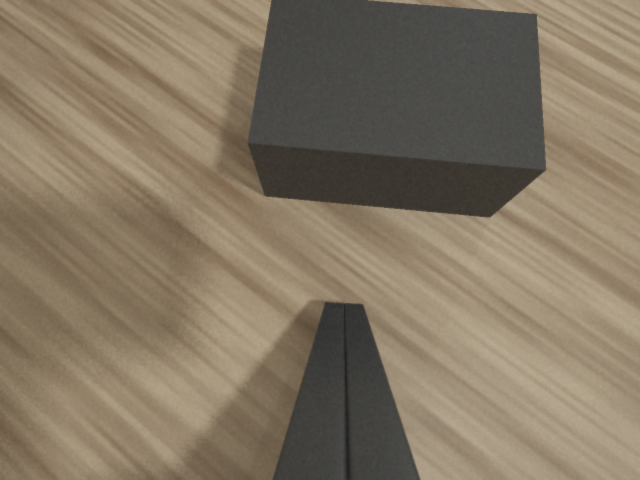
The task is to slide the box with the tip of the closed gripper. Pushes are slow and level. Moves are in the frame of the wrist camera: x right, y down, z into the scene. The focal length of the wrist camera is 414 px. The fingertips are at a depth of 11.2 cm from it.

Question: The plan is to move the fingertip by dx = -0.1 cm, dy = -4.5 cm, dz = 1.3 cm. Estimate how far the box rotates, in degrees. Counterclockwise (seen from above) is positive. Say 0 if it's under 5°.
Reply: -15

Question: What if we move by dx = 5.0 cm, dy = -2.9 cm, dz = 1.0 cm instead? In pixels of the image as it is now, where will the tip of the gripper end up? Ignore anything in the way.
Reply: (510, 208)

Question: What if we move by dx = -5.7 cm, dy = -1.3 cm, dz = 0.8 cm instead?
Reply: (147, 265)
